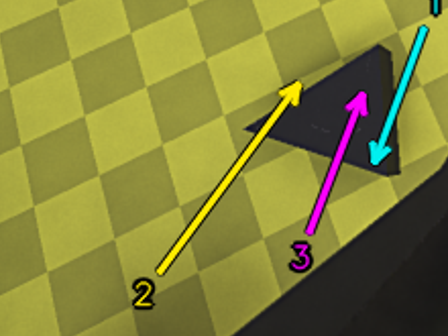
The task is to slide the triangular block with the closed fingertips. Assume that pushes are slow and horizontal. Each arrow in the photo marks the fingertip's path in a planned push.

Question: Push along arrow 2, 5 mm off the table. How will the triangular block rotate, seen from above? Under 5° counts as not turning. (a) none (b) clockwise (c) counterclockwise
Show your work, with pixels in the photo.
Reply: The push goes from (159, 271) to (297, 85).
In the photo, it goes mostly up.
The center of mass is at (345, 116).
The push's line passes left of the center of mass.
Pushing up, left of the center of mass, turns it clockwise.
Answer: b
